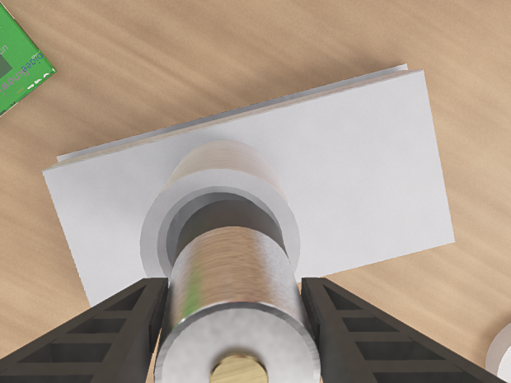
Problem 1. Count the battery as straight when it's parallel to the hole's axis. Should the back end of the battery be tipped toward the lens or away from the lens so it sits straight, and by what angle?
Toward the lens, 4°
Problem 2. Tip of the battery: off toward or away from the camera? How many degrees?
Toward, 4°
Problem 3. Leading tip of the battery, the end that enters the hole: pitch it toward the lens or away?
Away
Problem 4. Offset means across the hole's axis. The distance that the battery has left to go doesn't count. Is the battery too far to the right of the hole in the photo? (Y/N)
Y
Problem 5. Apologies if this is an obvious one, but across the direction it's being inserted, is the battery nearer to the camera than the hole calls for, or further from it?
nearer
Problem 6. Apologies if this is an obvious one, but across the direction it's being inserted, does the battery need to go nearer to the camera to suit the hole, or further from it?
further
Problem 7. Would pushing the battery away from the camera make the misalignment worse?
No
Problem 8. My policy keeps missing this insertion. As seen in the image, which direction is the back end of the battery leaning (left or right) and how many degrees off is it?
Right, 2 degrees
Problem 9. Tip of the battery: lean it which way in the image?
Right
